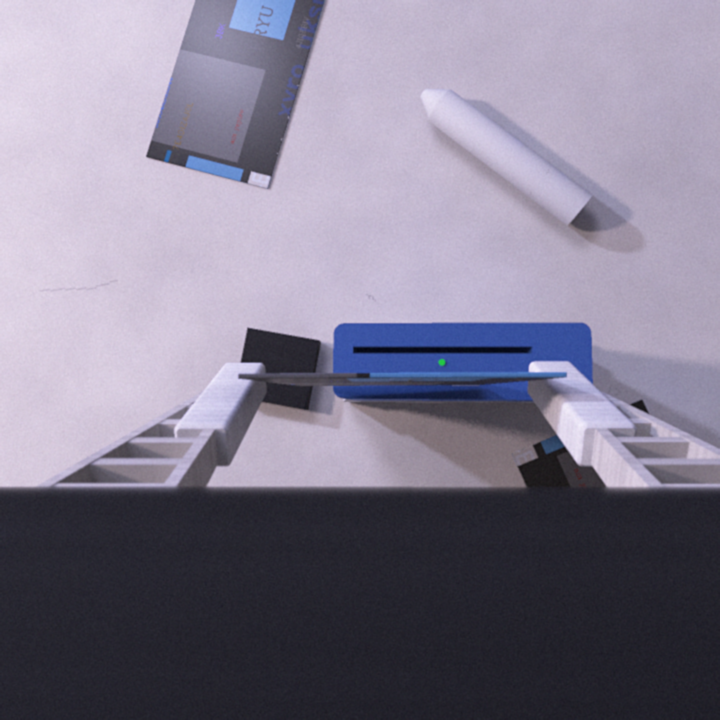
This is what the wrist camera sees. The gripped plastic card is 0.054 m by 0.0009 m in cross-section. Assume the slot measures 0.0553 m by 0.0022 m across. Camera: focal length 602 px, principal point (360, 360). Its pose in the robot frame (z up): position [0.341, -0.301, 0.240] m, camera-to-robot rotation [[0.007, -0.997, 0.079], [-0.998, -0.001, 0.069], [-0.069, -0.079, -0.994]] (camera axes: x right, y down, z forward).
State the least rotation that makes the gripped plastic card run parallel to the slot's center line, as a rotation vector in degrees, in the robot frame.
[-2, 1, 0]

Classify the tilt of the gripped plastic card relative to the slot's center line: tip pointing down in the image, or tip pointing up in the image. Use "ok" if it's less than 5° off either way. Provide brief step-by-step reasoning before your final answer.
Tip at (389, 384)
50 mm back along its center line: (394, 380)
If it were straight, that would be at (385, 375)
The difference has a component of 5.1 px down in the image
At about 4.46 px/mm, that's 5.1 / 4.46 = 1.1 mm
Its top leans asin(1.1 / 50) = 1° that way, so its tip points up in the image
=> ok

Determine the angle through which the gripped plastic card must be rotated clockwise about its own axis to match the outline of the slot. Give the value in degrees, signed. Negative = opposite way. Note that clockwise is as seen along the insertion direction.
1

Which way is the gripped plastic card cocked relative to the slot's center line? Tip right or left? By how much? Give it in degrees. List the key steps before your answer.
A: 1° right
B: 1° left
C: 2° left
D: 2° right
Tip at (389, 384)
50 mm back along its center line: (394, 380)
If it were straight, that would be at (385, 375)
The difference has a component of 9.2 px right
At about 4.47 px/mm, that's 9.2 / 4.47 = 2.1 mm
Its top leans asin(2.1 / 50) = 2° that way, so its tip points left
=> C

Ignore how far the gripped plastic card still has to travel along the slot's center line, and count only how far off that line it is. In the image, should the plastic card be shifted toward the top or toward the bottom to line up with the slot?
Toward the top

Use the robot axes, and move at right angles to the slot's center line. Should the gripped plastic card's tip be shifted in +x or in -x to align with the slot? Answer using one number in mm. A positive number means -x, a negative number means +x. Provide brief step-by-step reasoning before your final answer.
Move right ≈ 16.1 mm, along [0.01, -1.00, 0.00]
Move down in the image ≈ -10.7 mm, along [-1.00, -0.01, 0.00]
x: 16.1 × 0.01 + -10.7 × -1.0 = 10.9 mm
=> -10.9

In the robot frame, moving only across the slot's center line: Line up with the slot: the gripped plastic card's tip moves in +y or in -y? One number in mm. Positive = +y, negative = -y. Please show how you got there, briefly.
Move right ≈ 16.1 mm, along [0.01, -1.00, 0.00]
Move down in the image ≈ -10.7 mm, along [-1.00, -0.01, 0.00]
y: 16.1 × -1.0 + -10.7 × -0.01 = -16.0 mm
=> -16.0

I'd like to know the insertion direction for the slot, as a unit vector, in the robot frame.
[0.00, 0.00, -1.00]
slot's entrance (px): (441, 349)
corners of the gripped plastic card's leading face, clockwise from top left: (306, 383), (473, 382), (473, 385), (306, 385)
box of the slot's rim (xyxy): [353, 346, 531, 353]
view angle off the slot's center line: 7°
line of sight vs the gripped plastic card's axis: 2°
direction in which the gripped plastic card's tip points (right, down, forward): [0.03, 0.06, 1.00]
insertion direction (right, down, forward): [0.07, 0.08, 0.99]

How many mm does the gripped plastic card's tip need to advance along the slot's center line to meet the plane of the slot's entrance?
Can't tell exactly from nearly end-on: probably 0 to 20 mm. A side view would settle it.
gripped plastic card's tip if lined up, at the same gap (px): (442, 349)
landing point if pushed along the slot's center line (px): (390, 384)
